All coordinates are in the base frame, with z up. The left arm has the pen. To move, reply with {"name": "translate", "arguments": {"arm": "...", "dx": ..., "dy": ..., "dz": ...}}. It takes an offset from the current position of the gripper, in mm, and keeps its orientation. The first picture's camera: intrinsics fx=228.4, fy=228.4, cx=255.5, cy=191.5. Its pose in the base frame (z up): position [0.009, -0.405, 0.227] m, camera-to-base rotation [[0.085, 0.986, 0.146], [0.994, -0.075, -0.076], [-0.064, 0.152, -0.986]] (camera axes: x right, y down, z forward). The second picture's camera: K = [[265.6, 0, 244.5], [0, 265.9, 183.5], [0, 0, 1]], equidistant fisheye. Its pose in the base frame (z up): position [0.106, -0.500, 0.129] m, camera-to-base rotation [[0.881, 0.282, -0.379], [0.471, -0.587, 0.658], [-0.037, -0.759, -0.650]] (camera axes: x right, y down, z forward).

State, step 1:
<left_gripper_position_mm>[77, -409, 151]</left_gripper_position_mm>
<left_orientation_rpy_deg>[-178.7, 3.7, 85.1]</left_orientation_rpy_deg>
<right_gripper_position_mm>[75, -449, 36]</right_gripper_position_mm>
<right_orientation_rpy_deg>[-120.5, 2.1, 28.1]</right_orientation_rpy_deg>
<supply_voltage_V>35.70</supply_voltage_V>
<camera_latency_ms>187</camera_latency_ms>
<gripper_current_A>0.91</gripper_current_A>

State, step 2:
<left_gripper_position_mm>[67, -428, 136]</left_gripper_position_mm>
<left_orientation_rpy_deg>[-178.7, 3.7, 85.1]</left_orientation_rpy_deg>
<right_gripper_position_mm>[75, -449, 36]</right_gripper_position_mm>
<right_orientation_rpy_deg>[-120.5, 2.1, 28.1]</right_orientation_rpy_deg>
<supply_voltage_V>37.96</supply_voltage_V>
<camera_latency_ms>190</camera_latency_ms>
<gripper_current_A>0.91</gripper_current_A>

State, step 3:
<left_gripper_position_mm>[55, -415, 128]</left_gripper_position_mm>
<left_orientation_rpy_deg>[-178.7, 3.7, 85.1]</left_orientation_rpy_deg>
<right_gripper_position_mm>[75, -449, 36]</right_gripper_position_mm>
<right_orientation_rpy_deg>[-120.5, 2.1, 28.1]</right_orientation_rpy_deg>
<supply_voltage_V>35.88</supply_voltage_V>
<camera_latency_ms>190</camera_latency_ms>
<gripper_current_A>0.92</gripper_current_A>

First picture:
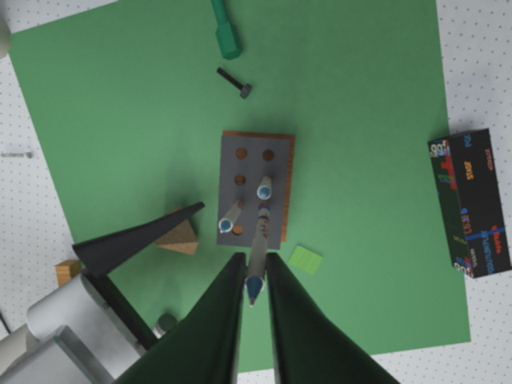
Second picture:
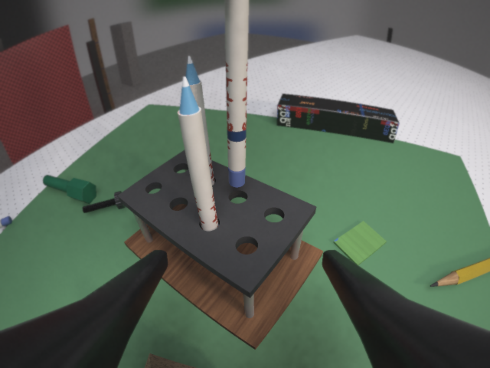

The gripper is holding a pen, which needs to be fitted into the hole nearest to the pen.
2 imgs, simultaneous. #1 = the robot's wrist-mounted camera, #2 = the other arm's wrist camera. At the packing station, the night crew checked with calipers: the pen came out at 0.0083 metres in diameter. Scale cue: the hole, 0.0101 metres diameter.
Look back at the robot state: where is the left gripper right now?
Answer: [55, -415, 128]
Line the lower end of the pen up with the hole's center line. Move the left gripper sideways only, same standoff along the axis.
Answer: {"name": "translate", "arguments": {"arm": "left", "dx": 1, "dy": -1, "dz": 0}}
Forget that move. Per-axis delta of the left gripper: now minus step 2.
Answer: [-12, 13, -8]
